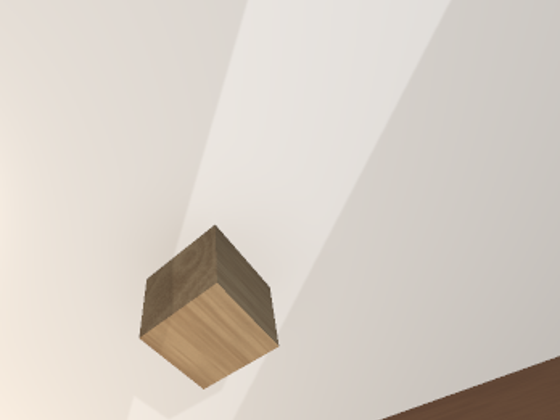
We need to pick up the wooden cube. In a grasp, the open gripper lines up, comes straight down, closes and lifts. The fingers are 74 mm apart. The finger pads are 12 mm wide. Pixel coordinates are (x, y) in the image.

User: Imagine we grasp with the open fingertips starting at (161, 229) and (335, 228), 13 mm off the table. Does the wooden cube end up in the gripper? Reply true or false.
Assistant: false
